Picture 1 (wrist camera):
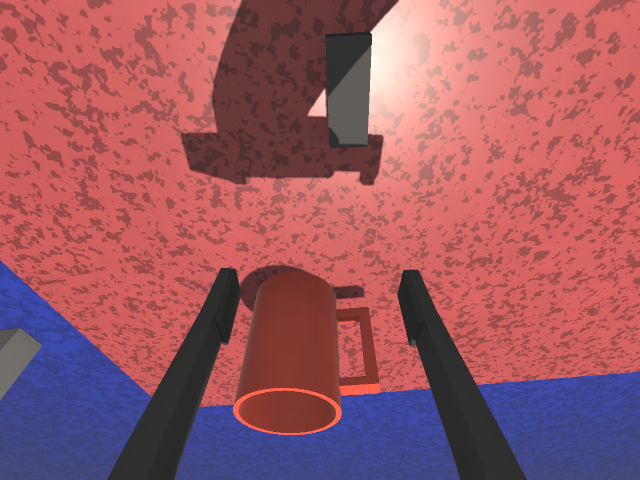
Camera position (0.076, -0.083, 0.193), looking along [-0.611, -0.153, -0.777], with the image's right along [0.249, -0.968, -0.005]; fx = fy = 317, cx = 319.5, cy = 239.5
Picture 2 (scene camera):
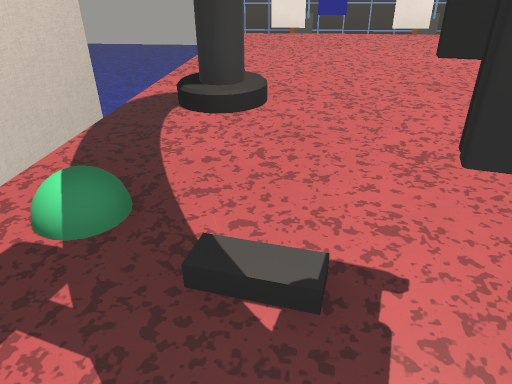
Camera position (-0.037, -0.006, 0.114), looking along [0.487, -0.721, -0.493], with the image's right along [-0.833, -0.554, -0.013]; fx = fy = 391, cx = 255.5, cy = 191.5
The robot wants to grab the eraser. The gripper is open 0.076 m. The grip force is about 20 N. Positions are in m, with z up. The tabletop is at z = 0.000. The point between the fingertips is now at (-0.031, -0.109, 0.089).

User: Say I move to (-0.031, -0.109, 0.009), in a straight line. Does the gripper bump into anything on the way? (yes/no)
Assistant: no

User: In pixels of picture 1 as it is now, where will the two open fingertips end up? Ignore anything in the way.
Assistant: (263, 193) and (376, 194)

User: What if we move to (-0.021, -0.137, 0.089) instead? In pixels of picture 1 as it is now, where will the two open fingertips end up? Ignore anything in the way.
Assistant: (301, 277) and (464, 278)

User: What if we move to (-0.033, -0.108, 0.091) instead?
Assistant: (234, 287) and (395, 288)

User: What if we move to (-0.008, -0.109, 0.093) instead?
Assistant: (242, 251) and (423, 253)

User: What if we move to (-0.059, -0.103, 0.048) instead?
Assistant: (238, 262) and (360, 263)

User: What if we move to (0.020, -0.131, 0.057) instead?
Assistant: (310, 164) and (474, 166)

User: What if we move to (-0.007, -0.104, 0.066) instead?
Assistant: (242, 210) and (400, 211)

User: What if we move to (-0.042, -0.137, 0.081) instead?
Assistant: (292, 293) and (437, 295)

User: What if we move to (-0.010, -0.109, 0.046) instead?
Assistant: (258, 196) and (400, 197)
